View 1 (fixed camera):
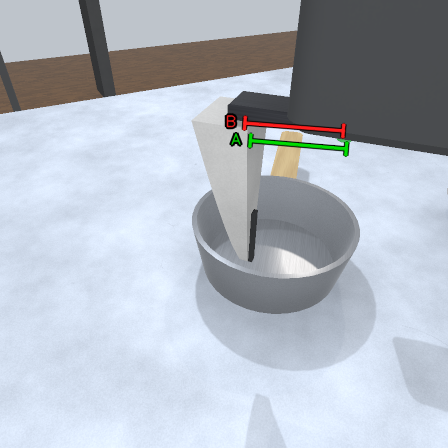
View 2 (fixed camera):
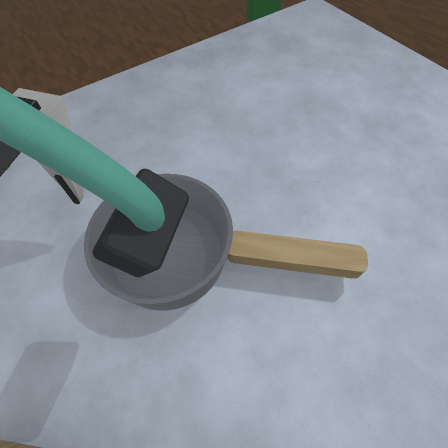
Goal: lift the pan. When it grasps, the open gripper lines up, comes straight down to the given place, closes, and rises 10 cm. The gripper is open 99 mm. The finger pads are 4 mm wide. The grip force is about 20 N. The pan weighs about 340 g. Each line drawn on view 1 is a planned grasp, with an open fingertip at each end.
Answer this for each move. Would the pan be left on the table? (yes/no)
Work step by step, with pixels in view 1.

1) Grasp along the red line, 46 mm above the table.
Open fingertips: [244, 123] and [343, 130]
Way in: clear.
Between the pads: nothing. They close 9 mm short of it.
Answer: yes
